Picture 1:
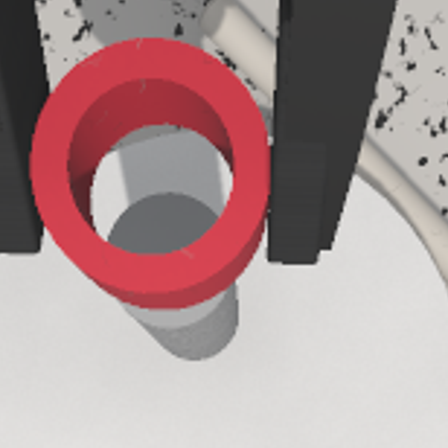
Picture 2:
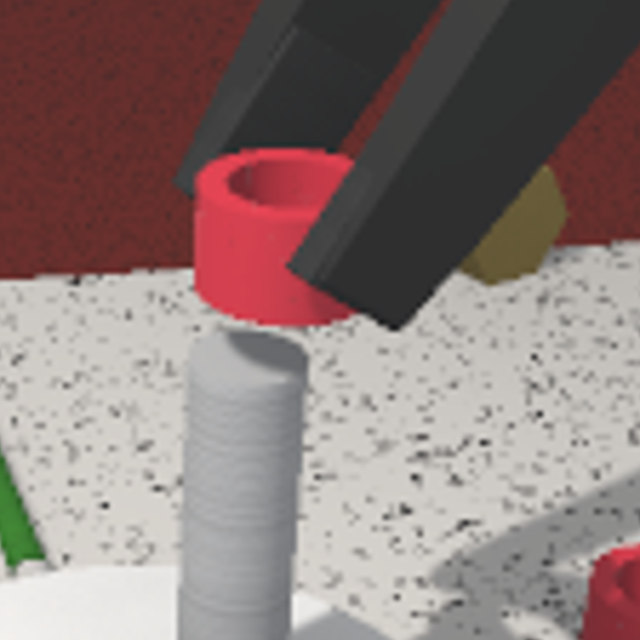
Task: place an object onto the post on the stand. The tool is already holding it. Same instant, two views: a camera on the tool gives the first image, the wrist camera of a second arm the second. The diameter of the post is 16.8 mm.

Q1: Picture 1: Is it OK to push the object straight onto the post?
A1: Not yet. Move the object 5.1 mm down in the image. Then slide it straight on.
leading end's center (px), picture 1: (163, 201)
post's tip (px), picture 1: (168, 260)
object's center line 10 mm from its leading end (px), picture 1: (155, 181)
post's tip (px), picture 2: (248, 356)
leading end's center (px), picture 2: (284, 287)
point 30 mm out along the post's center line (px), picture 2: (259, 156)
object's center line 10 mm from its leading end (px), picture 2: (288, 221)
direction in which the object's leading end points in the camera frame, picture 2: [0.02, 0.89, 0.45]
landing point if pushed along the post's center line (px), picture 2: (280, 349)
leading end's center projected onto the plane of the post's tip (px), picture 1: (169, 219)
